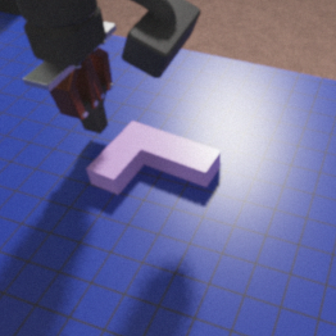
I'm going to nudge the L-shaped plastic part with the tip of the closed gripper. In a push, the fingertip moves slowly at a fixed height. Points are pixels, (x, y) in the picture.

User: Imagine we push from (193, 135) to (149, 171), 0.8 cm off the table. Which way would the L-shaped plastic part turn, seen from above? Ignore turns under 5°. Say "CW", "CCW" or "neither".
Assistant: CW
